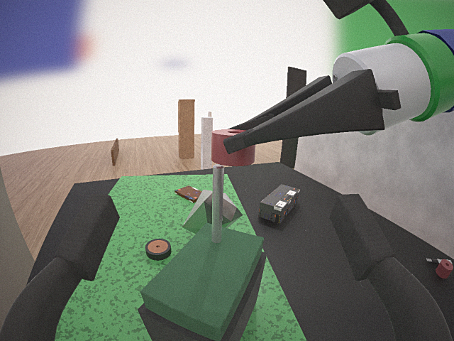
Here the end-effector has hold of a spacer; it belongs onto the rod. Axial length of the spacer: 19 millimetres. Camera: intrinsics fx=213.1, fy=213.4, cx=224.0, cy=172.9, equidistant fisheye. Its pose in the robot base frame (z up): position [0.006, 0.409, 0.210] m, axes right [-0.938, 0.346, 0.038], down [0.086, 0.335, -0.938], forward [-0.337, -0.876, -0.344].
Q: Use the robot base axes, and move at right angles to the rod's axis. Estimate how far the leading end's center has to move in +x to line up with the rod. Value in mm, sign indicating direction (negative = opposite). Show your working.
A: Move right ≈ -9.6 mm, along [-0.93, 0.36, 0.00]
Move away from the camera ≈ 0.1 mm, along [-0.36, -0.93, 0.00]
x: -9.6 × -0.93 + 0.1 × -0.36 = 8.9 mm
Answer: +8.9
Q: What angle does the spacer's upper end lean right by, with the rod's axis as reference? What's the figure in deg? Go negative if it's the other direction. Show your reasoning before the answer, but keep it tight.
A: Leading end at (232, 160)
10 mm back along its center line: (233, 145)
If it were straight, that would be at (233, 145)
The difference has a component of 0.1 px left
At about 1.5 px/mm, that's 0.1 / 1.5 = 0.1 mm
Its upper end leans asin(0.1 / 10) = 1° that way, so its leading end points right
Answer: -1
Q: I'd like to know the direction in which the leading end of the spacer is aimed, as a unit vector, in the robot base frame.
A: [0.00, 0.02, -1.00]
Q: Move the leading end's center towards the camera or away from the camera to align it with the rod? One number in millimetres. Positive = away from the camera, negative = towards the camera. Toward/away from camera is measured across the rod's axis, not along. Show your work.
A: Leading end at (232, 160), rod at (218, 165)
Gap along the axis ≈ 4.2 mm
Pushed straight on, it lands at (232, 165)
Its miss has a component of 0.0 px towards the camera
Scale that way ≈ 0.45 px/mm
Offset = 0.0 / 0.45 = 0.0 mm
Answer: 0.0
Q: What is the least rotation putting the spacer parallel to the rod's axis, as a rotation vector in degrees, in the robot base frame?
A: [-1, 0, 0]
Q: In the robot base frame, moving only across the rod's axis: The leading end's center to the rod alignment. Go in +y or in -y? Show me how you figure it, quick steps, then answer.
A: Move right ≈ -9.6 mm, along [-0.93, 0.36, 0.00]
Move away from the camera ≈ 0.1 mm, along [-0.36, -0.93, 0.00]
y: -9.6 × 0.36 + 0.1 × -0.93 = -3.5 mm
Answer: -y
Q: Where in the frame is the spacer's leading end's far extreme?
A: (232, 154)
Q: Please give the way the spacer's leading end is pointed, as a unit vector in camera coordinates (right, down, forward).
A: [-0.03, 0.94, 0.33]
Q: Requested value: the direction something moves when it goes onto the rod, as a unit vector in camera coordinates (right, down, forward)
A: [-0.04, 0.94, 0.34]
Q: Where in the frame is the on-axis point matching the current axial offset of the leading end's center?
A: (218, 159)
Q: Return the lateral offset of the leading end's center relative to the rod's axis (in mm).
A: 9.6
